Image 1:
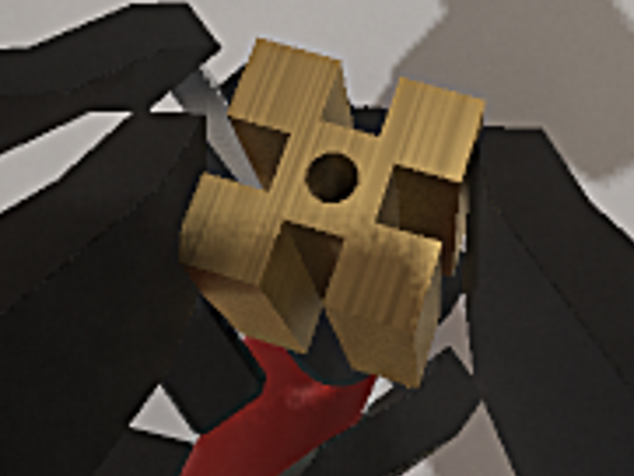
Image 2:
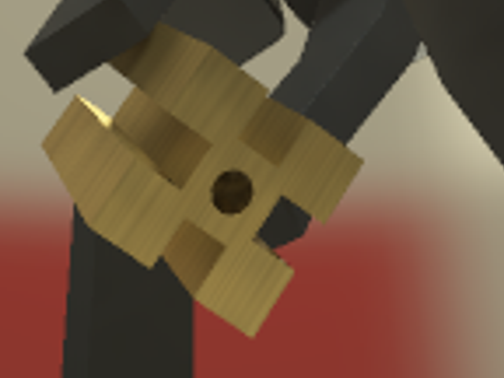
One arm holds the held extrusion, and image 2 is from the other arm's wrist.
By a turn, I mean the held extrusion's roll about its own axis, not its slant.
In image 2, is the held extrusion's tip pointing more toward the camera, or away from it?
toward
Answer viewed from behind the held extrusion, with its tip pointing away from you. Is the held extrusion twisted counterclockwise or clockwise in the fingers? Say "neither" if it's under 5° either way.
clockwise
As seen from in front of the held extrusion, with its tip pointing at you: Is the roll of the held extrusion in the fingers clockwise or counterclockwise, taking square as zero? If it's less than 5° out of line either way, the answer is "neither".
counterclockwise
